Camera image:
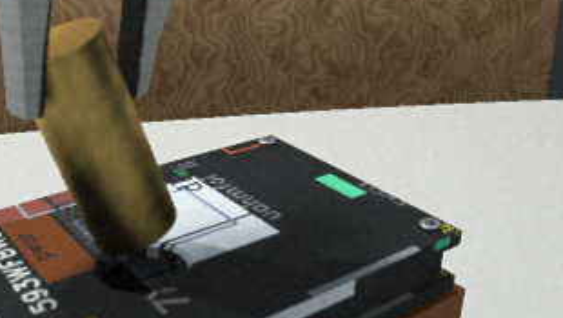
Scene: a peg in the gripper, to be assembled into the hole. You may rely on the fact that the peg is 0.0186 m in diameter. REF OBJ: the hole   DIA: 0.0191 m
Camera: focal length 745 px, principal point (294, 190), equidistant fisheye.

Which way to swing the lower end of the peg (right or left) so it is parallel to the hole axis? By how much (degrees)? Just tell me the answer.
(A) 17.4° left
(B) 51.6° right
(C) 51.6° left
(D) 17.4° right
A

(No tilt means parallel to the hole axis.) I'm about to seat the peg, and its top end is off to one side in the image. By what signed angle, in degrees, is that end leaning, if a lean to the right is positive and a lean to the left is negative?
-17.4°

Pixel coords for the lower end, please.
(135, 225)

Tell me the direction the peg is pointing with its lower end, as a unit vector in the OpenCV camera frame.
[0.24, 0.79, 0.56]

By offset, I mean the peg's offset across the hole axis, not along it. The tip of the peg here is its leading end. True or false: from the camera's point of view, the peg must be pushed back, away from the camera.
False

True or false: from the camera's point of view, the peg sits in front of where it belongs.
False

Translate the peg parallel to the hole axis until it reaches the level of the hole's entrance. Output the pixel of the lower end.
(137, 257)

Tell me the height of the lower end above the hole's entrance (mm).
8 mm

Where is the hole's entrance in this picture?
(143, 265)

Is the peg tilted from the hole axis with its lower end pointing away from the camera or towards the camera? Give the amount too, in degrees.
Away, 6.0°

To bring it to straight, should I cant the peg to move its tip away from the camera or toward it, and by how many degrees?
Tip toward the camera, 6.0°

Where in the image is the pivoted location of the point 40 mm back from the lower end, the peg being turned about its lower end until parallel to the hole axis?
(124, 38)

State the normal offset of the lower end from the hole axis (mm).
4 mm
